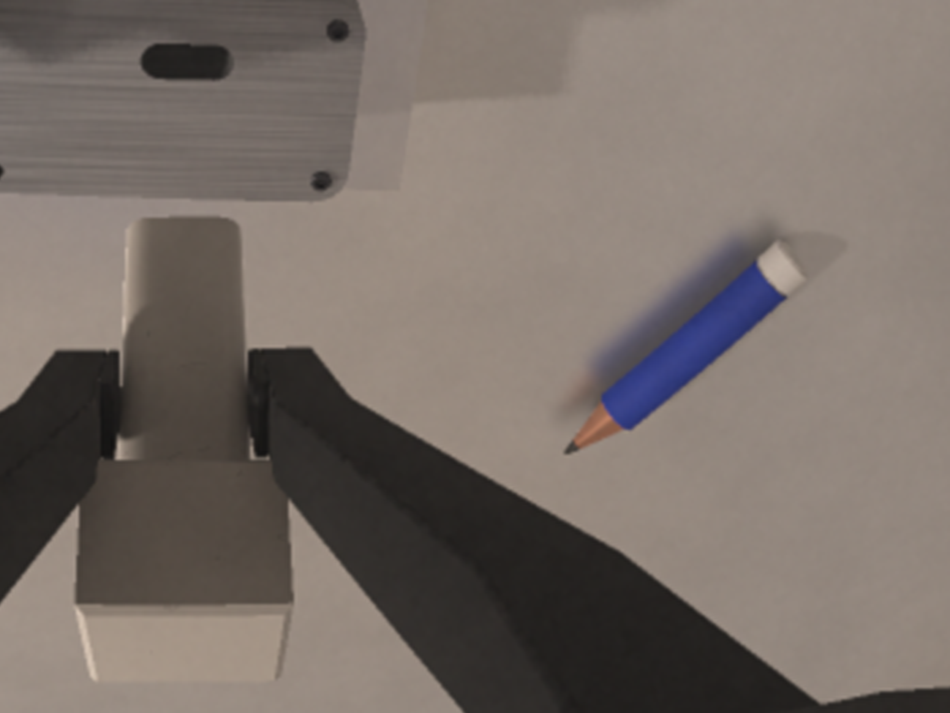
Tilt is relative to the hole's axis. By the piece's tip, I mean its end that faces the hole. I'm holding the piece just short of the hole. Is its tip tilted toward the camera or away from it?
Toward the camera.
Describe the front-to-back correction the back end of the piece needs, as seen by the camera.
Leaning toward the camera
